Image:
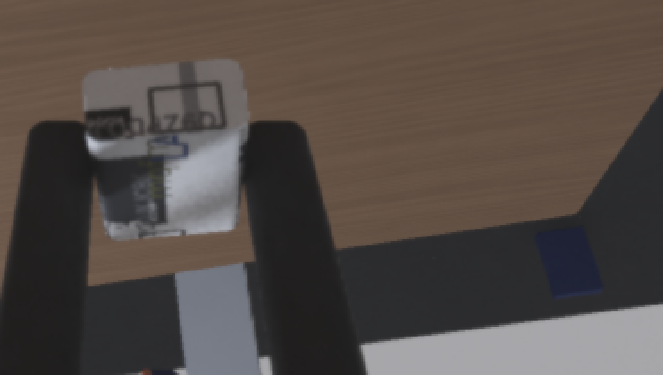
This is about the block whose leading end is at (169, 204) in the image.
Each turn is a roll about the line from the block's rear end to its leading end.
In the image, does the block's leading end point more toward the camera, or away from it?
away

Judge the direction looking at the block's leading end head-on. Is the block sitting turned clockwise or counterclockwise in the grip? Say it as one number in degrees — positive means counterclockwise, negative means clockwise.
-4.3
